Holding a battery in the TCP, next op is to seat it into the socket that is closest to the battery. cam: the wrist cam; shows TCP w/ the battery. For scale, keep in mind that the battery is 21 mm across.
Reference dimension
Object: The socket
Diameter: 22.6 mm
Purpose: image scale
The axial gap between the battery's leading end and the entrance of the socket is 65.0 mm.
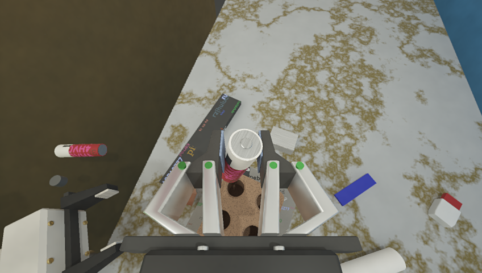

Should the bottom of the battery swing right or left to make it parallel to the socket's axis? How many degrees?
10.9° right
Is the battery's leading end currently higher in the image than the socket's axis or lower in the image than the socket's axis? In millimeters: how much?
5 mm higher
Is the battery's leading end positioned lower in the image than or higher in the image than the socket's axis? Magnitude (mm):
5 mm higher
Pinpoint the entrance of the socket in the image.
(235, 187)
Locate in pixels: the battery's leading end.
(230, 171)
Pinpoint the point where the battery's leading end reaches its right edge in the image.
(241, 172)
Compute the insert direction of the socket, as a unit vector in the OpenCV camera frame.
[0.00, 0.43, 0.90]
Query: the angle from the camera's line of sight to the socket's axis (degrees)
9.0
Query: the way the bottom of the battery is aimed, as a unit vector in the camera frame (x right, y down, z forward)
[-0.19, 0.42, 0.89]
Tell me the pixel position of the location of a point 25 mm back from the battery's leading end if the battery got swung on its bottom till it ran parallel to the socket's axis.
(228, 164)
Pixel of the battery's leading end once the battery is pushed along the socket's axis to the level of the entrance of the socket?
(233, 183)
